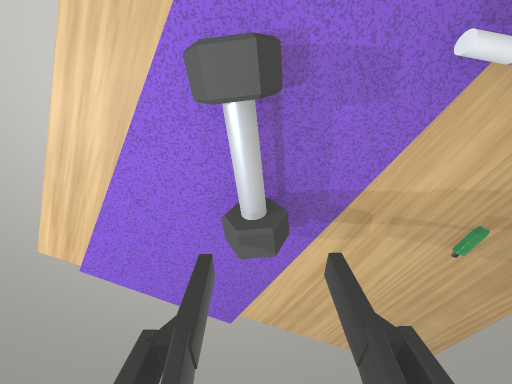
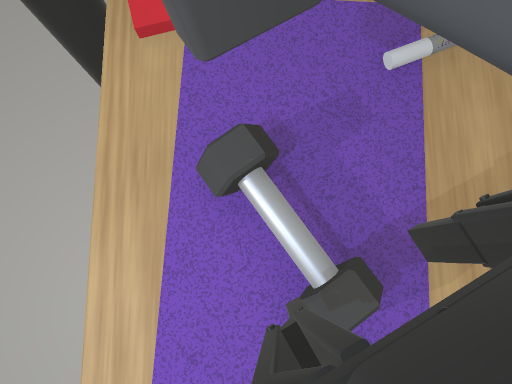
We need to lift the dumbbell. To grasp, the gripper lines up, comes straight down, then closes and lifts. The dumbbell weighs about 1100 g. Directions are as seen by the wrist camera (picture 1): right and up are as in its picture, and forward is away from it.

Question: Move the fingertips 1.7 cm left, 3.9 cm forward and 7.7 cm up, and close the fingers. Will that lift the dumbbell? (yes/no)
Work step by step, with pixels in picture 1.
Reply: Open fingertips: (203, 162) and (291, 162)
Their height above the table: 1.9 cm
Way in: clear.
The fingers overlap it by 2.1 cm from their tips.
Width at the pads: 2.5 cm
Once gripped, the pads press on it about 5° from head-on.
Weight: about 1100 g
Center of mass: (247, 163), 0.3 cm horizontally from the middle of where it's gripped
The pads can hold that.
Answer: yes

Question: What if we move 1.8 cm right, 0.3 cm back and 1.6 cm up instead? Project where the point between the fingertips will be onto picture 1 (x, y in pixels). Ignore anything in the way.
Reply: (296, 242)

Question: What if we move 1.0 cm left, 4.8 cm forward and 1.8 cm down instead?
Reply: (255, 266)

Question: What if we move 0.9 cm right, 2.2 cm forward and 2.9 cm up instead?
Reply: (280, 218)
